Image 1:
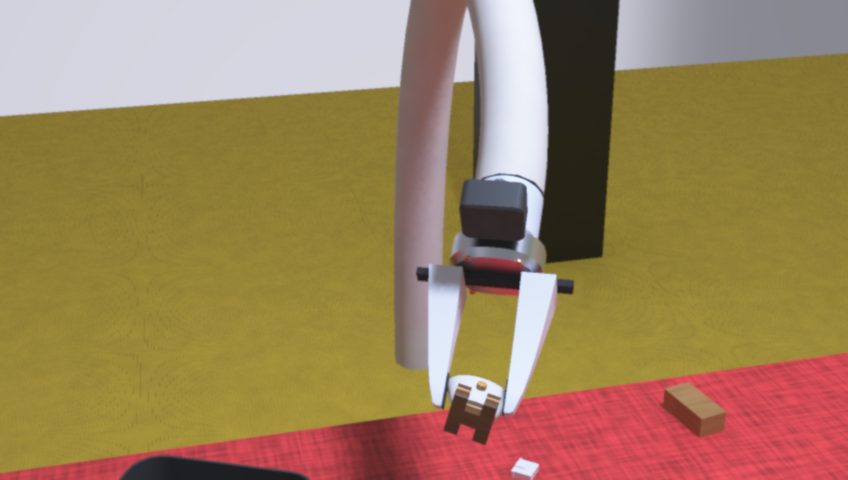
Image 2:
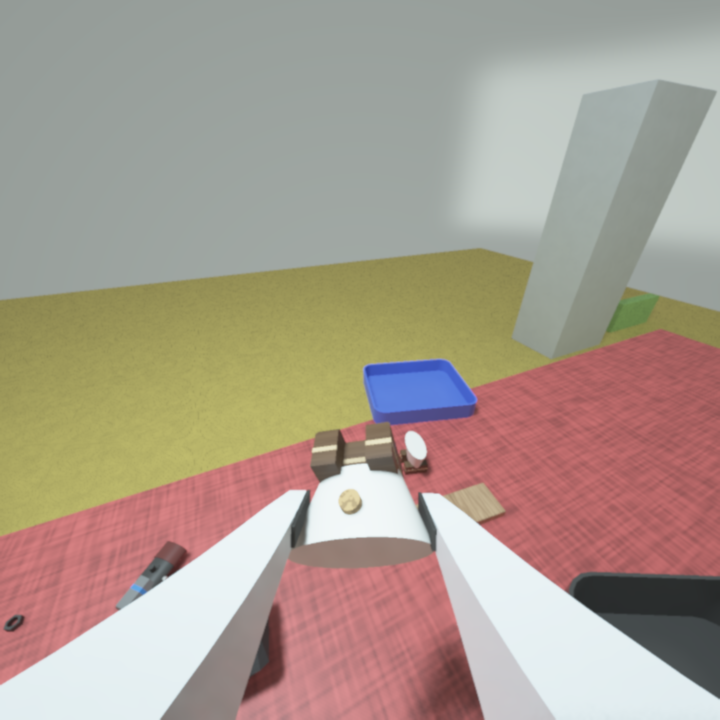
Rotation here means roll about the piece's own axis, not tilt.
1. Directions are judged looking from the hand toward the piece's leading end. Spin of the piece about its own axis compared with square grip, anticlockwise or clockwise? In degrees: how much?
anticlockwise, 14°
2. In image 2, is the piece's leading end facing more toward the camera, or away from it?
away
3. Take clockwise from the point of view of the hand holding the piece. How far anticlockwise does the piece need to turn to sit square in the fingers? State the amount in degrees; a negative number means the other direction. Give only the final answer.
-14
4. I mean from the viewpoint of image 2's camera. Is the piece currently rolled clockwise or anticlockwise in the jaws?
anticlockwise
